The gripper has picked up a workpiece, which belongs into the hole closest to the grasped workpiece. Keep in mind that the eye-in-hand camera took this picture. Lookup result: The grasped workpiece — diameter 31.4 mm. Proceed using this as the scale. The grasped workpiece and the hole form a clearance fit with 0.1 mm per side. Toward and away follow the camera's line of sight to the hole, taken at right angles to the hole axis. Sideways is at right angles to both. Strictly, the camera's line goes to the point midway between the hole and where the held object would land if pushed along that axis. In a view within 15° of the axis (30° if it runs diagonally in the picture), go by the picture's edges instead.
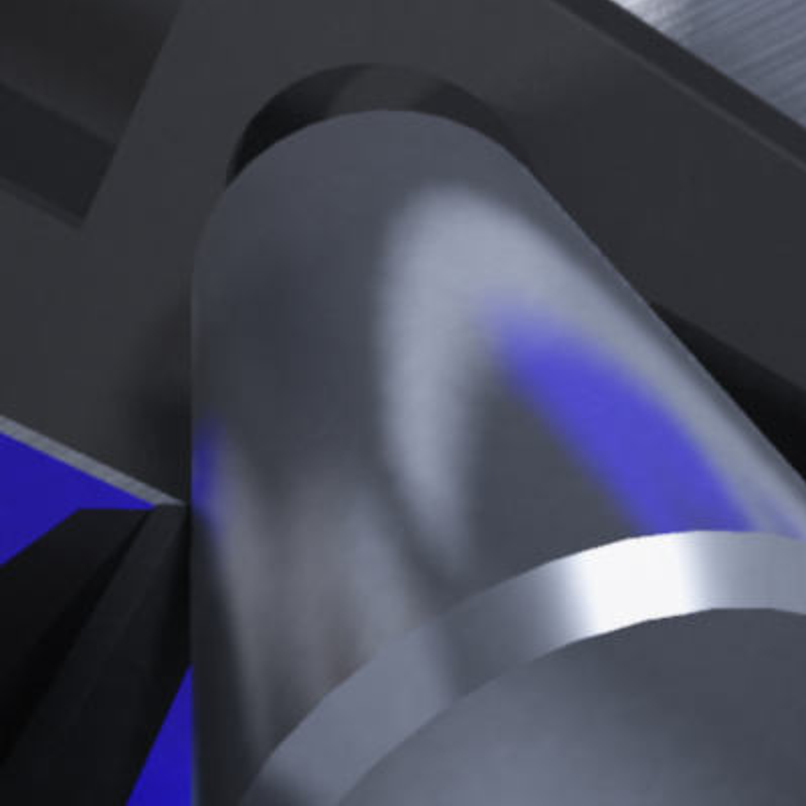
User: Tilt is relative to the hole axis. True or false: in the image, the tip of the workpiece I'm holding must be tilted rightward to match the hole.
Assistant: True
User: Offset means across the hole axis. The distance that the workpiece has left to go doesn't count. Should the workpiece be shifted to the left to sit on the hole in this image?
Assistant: Yes
